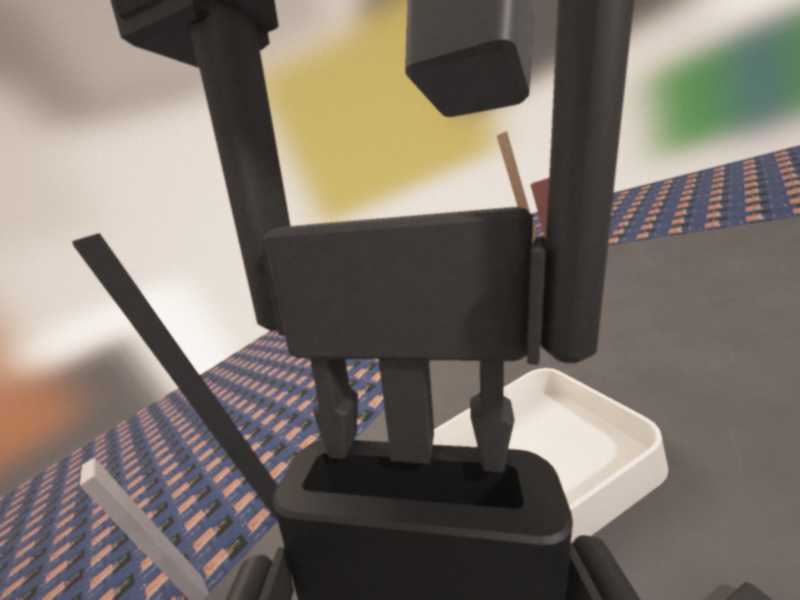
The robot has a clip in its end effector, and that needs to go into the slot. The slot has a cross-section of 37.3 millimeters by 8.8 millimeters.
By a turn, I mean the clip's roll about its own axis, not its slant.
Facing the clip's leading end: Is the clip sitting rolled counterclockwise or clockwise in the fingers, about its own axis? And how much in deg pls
clockwise, 11.4°

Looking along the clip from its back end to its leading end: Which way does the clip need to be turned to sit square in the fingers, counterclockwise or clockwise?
clockwise

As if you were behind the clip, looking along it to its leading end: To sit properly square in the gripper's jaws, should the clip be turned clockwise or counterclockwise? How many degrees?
clockwise, 11.4°
